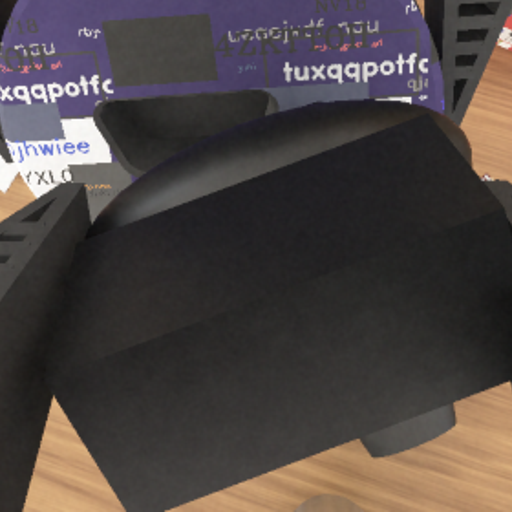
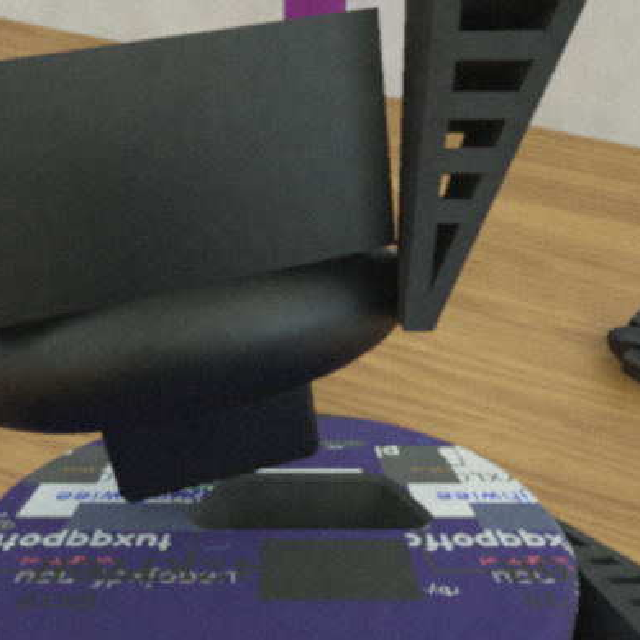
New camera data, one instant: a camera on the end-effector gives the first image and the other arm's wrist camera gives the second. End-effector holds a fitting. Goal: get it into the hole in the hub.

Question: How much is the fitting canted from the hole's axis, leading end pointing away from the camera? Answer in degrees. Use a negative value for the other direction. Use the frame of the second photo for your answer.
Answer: +5
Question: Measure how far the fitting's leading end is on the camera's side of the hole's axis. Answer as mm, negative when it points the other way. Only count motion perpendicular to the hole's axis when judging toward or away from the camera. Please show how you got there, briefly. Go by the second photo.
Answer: The second photo: leading end at x=218, y=460, hole at x=308, y=498
The first photo: leading end at x=259, y=153, hole at x=189, y=136
Let g be the gap along the axis, d the offset away from the second photo's camera, and s the offset to the right in the second photo
s ≈ -12.1 mm
In the second photo it looks 4.7 mm out along the axis: 0.88 g + 0.47 d + 0.04 s = 4.7
In the first photo it looks 0.2 mm out along the axis: 0.54 g + 0.79 d + 0.31 s = 0.2
Solving: g = 5.1 mm, d = 1.5 mm
Final answer: -1.5
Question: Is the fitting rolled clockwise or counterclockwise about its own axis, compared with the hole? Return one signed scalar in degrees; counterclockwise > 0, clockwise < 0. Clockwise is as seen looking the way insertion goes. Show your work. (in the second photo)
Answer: Across its leading end, its midline runs from x=128, y=483 to x=304, y=438
Matched to the hole, that would run from x=130, y=472 to x=307, y=448
So it's rolled about 14° counterclockwise
Final answer: +14
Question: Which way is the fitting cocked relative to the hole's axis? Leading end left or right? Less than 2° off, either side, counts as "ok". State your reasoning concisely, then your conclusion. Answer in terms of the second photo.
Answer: Leading end at x=218, y=460
30 mm back along its center line: x=169, y=235
If it were straight, that would be at x=210, y=229
The difference has a component of 39.5 px left
At about 8.6 px/mm, that's 39.5 / 8.6 = 4.6 mm
Its tail end leans asin(4.6 / 30) = 9° that way, so its leading end points right
Final answer: Right
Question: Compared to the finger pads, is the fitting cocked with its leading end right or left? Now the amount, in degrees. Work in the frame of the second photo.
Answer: Right, 8°
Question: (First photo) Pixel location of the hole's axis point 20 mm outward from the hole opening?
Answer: x=171, y=209
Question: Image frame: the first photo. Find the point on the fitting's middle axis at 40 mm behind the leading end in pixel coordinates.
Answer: x=296, y=317
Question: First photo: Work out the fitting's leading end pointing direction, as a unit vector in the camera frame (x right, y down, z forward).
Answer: [-0.14, -0.35, 0.93]
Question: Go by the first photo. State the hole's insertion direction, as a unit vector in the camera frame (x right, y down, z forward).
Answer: [0.00, -0.44, 0.90]
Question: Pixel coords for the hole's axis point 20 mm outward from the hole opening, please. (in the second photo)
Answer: x=311, y=354
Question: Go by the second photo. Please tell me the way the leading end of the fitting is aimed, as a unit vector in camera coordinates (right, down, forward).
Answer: [0.15, 0.90, 0.40]
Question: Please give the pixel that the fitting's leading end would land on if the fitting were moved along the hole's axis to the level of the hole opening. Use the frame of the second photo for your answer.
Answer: x=219, y=494
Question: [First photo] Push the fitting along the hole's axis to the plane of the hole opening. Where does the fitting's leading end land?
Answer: x=261, y=137
